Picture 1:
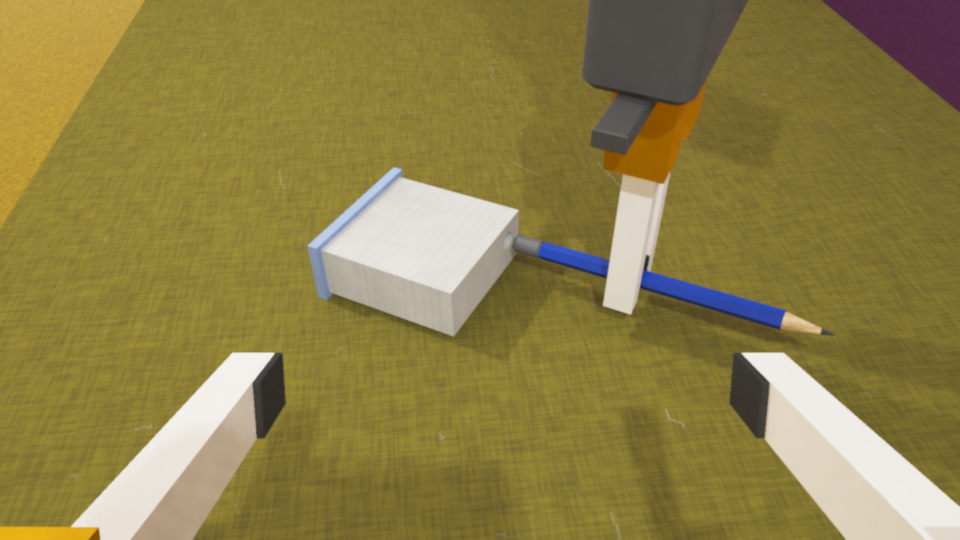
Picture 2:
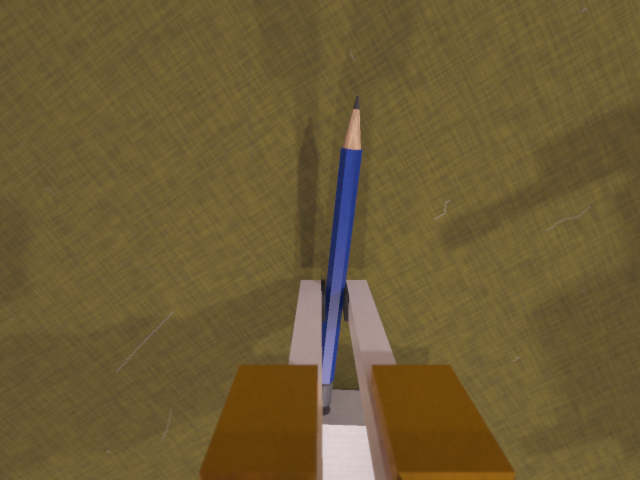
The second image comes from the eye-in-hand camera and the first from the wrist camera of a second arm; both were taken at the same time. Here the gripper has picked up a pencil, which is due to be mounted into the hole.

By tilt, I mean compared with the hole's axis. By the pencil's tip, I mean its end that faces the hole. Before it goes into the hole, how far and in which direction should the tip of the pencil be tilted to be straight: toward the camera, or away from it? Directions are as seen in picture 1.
5° toward the camera
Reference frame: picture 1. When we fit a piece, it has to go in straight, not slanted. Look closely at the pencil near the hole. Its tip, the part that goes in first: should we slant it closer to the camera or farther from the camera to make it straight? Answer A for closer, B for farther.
A
